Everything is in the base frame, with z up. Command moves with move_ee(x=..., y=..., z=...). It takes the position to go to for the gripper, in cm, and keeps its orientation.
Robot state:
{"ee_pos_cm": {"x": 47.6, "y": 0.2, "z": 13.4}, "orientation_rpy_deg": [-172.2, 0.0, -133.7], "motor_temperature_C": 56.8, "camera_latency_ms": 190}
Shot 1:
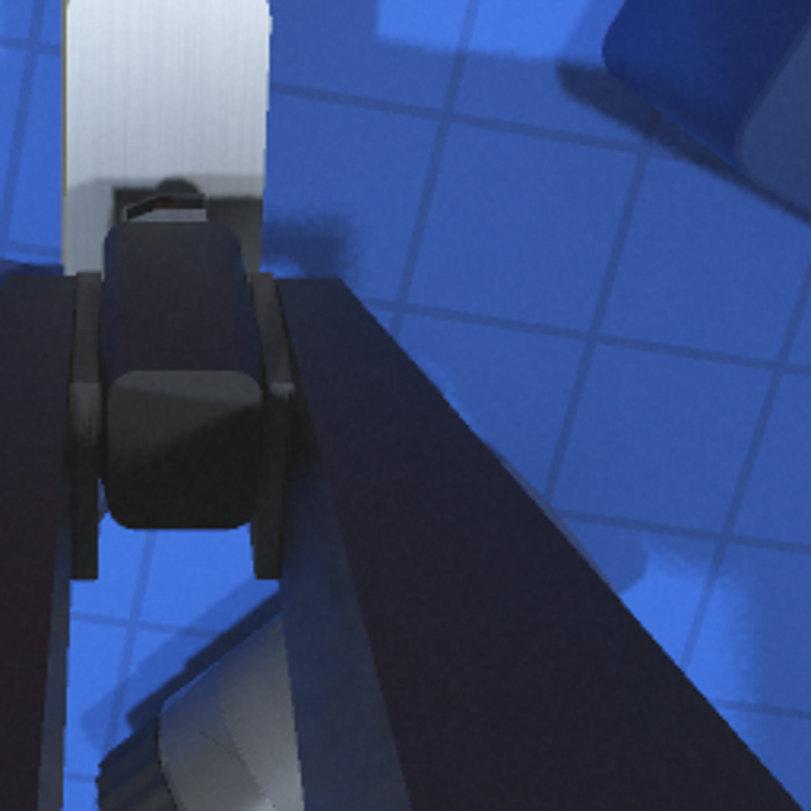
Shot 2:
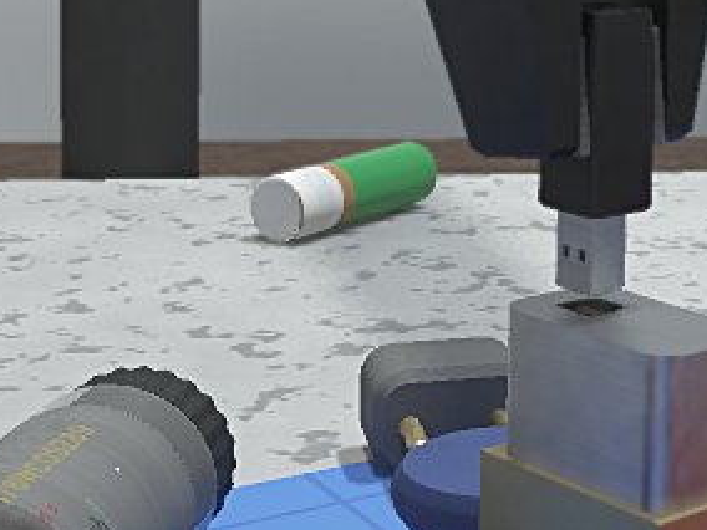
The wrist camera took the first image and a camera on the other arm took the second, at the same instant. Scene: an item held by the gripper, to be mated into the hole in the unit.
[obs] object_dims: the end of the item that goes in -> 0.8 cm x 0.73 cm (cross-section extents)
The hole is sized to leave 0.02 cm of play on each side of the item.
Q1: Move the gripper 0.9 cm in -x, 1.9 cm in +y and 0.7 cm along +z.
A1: move_ee(x=46.7, y=2.1, z=14.1)
